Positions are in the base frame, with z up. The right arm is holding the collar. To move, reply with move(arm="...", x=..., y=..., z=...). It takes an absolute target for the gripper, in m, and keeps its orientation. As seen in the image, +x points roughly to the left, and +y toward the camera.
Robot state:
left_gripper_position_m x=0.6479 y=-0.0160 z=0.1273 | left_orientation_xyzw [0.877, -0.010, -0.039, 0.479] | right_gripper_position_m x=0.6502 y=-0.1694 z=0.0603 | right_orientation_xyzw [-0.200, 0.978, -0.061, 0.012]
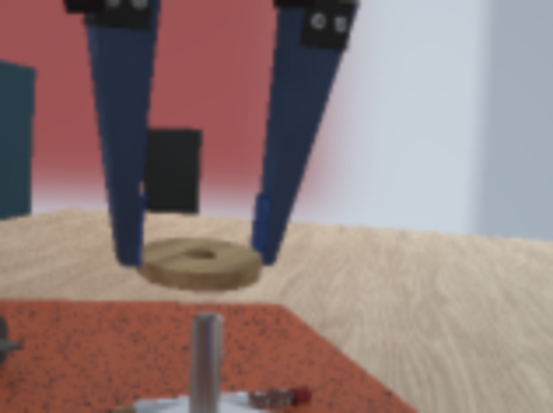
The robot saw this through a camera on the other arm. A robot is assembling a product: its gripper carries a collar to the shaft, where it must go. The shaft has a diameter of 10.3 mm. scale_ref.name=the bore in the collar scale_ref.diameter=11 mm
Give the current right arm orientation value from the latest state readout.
[-0.200, 0.978, -0.061, 0.012]

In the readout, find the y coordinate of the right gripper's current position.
-0.1694 m
